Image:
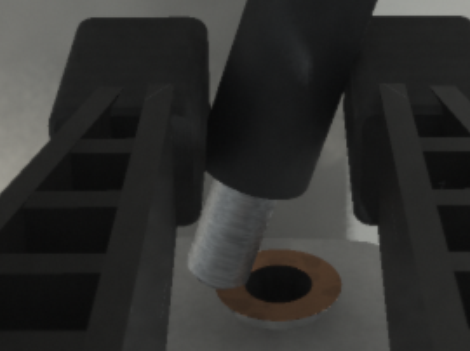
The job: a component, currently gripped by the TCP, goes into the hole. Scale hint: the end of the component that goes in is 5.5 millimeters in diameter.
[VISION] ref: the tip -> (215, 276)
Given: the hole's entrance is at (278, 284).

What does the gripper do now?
Swing the component's tail end 18° left, pivoting on its tip. Move the component 5.4 mm right and 1.4 mm away from the camera. Then push it straight in.
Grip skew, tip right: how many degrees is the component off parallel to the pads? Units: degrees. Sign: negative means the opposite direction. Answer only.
-18
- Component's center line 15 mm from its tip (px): (267, 125)
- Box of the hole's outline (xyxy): [244, 265, 312, 303]
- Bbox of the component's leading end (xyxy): [193, 262, 236, 289]
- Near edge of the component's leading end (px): (214, 288)
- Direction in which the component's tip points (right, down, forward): [-0.30, 0.86, 0.40]
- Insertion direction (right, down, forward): [0.00, 0.90, 0.44]
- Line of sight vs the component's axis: 58°
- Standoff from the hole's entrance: 1.9 mm
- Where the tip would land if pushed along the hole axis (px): (215, 294)
